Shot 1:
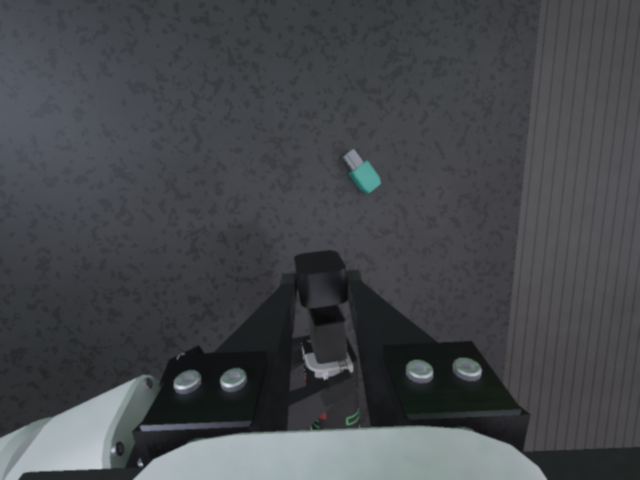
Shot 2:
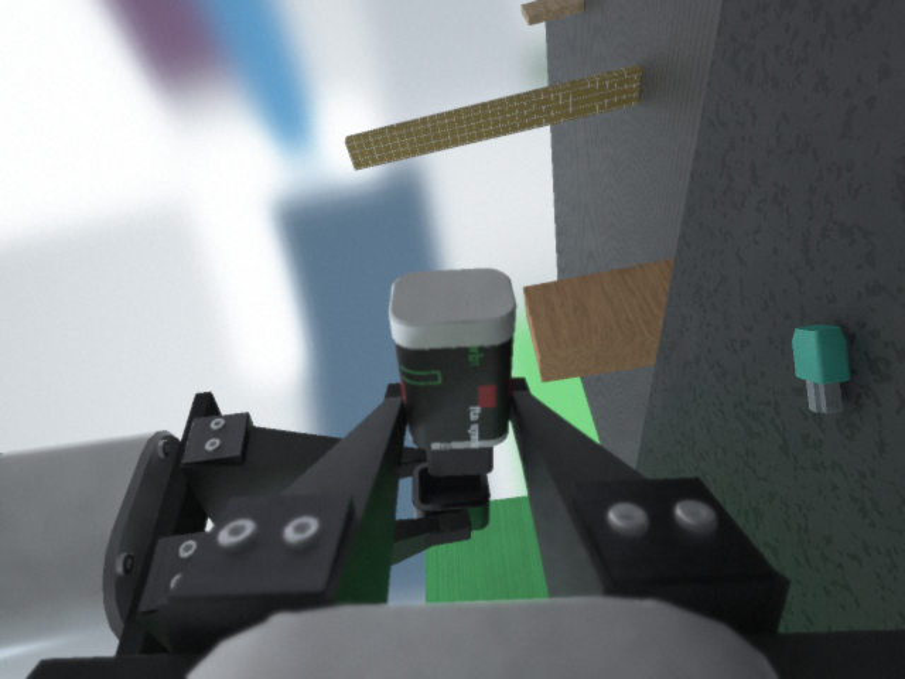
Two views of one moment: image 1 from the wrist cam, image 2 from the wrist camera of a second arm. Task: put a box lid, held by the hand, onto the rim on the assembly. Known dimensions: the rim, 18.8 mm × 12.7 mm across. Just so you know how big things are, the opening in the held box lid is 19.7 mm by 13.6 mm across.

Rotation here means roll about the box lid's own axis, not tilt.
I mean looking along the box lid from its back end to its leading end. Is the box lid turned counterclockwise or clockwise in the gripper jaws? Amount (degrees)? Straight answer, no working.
Counterclockwise, 7°
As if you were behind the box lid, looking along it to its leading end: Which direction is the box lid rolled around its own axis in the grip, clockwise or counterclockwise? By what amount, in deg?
Counterclockwise, 7°
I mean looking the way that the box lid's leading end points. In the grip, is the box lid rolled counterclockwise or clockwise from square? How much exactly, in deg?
Counterclockwise, 7°
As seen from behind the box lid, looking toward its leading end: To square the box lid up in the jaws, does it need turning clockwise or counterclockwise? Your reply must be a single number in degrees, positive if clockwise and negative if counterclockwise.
7
